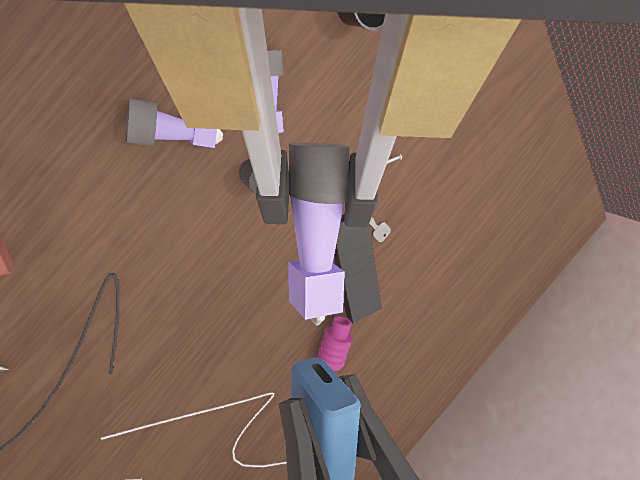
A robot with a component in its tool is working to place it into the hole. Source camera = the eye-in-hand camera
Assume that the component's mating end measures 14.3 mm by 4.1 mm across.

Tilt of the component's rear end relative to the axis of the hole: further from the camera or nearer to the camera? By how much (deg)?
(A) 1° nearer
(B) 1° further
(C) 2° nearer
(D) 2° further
D

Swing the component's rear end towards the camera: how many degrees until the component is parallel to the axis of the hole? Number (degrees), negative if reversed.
2

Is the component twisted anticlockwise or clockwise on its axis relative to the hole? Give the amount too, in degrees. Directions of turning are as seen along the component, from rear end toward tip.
Clockwise, 4°

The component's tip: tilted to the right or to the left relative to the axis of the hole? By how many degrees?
Right, 1°

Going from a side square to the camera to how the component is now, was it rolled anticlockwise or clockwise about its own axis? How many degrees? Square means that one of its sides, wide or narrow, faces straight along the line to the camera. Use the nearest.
Anticlockwise, 24°

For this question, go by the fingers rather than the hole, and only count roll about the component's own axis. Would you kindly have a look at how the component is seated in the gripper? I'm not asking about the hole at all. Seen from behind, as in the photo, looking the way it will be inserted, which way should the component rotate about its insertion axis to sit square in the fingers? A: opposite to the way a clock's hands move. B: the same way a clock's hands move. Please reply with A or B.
B

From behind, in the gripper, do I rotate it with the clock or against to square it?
with
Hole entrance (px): (321, 372)
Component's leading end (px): (314, 321)
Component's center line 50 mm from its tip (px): (316, 203)
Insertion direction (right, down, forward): [-0.04, 0.95, 0.31]
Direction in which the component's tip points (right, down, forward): [-0.02, 0.96, 0.28]
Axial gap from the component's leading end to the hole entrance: 25.6 mm
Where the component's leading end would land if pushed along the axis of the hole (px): (312, 373)
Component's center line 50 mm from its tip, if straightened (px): (319, 204)
